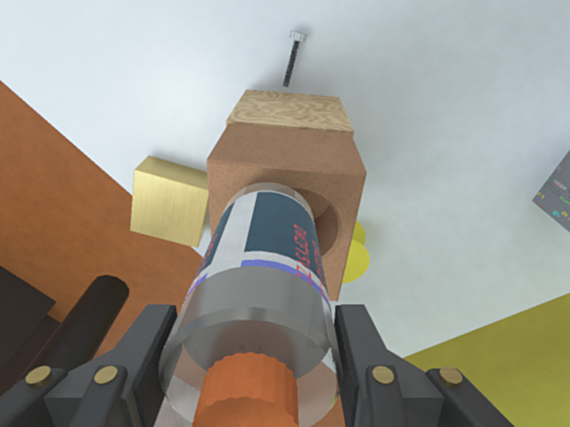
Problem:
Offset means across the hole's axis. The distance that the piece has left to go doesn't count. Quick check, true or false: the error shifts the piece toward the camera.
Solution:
True
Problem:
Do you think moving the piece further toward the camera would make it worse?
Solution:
Yes
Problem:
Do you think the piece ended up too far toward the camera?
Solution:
Yes
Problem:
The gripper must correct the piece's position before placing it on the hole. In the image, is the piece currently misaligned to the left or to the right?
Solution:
To the left
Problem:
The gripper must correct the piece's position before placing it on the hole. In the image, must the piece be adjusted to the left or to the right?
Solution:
To the right
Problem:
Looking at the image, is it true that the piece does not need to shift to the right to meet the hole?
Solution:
No
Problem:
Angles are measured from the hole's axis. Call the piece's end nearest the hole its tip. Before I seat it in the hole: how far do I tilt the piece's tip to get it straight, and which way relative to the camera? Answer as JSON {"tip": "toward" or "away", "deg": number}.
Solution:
{"tip": "toward", "deg": 8.9}
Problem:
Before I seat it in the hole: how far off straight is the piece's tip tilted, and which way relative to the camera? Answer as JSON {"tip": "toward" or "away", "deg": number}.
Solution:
{"tip": "away", "deg": 8.9}
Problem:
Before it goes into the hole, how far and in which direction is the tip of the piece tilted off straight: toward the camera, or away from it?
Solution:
8.9° away from the camera
